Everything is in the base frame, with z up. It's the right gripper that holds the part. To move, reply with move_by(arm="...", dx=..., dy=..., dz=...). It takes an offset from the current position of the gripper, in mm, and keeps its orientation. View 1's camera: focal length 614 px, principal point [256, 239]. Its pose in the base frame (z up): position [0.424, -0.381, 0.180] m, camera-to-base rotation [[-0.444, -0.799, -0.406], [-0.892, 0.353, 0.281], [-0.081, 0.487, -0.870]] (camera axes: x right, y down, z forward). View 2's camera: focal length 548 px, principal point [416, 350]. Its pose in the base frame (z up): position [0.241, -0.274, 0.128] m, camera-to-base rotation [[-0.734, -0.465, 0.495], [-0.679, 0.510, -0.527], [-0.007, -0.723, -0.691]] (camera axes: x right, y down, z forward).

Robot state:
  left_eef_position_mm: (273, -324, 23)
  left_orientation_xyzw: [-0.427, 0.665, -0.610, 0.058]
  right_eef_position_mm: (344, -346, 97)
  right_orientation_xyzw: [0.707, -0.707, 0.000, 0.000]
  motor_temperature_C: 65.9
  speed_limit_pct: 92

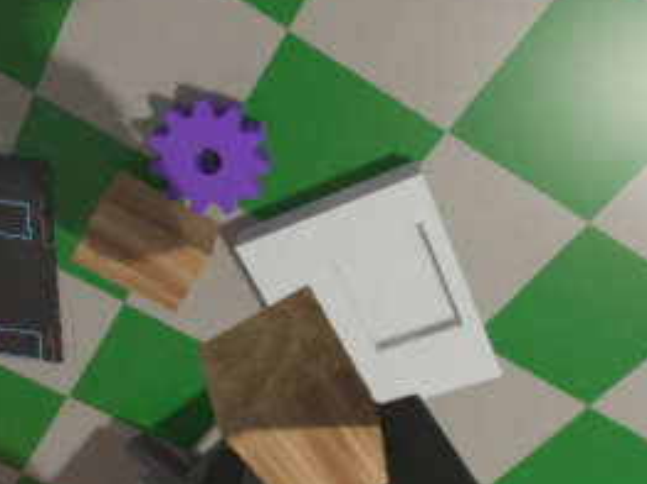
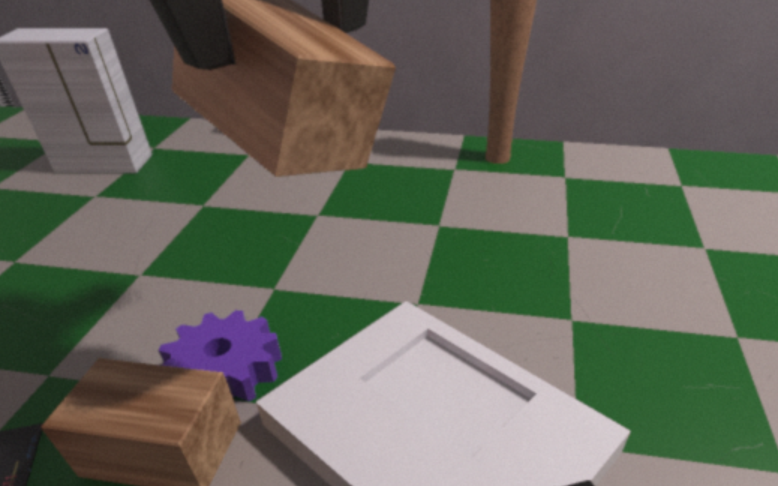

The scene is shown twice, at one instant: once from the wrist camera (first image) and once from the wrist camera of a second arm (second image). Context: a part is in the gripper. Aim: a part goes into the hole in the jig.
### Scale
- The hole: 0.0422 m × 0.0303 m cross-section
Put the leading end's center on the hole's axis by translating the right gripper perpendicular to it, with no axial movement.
move_by(arm="right", dx=-38, dy=-19, dz=0)
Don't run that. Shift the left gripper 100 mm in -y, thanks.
move_by(arm="left", dx=0, dy=-100, dz=0)
